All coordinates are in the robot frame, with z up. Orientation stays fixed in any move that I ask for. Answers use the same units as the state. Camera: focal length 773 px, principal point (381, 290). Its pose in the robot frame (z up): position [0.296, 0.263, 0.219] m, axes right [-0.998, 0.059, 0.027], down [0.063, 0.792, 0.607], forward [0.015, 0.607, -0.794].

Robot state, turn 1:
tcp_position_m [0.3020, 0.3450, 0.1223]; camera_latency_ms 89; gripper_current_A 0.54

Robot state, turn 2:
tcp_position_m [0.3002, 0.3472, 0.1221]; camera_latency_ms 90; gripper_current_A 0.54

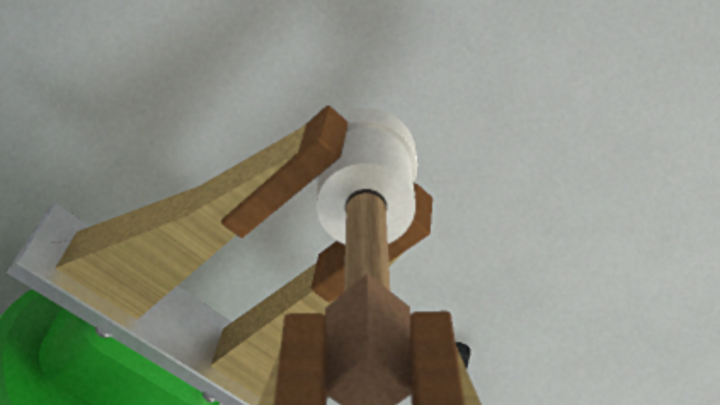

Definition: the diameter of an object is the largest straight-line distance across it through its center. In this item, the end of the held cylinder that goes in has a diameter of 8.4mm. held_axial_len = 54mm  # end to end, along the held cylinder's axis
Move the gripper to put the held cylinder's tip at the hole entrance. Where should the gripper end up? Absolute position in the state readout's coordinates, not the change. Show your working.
Now at [0.3002, 0.3472, 0.1221]
Move by [0.0000, 0.0000, -0.0008]
x: 0.3002 + 0.0000 = 0.3002
y: 0.3472 + 0.0000 = 0.3472
z: 0.1221 - 0.0008 = 0.1213
=> [0.3002, 0.3472, 0.1213]
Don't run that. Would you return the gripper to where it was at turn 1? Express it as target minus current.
[0.0018, -0.0022, 0.0002]
